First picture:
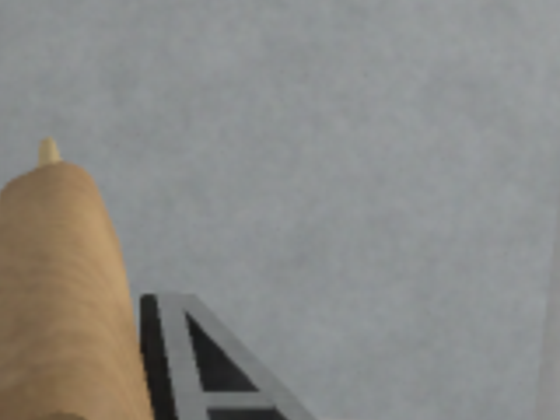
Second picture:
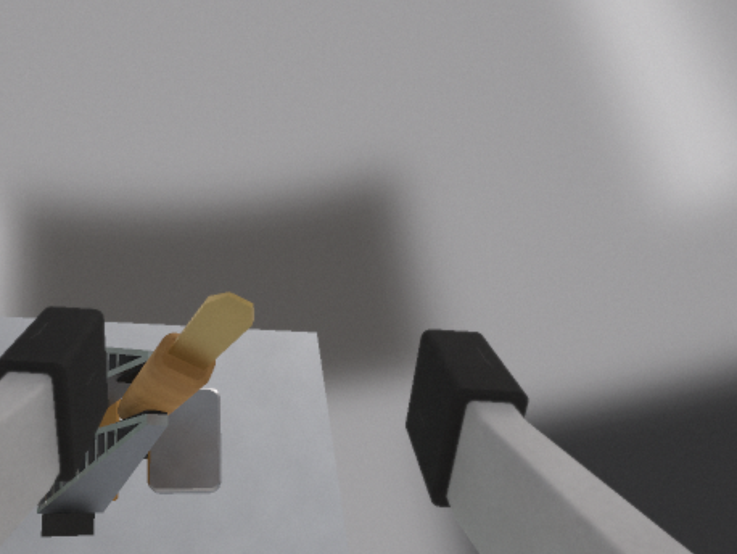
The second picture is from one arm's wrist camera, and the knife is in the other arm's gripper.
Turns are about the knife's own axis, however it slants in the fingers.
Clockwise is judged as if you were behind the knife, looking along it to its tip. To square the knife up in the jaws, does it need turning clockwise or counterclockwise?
Clockwise
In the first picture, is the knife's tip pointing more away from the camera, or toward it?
Away
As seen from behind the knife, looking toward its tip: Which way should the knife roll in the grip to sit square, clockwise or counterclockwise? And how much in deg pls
Clockwise, 22.6°
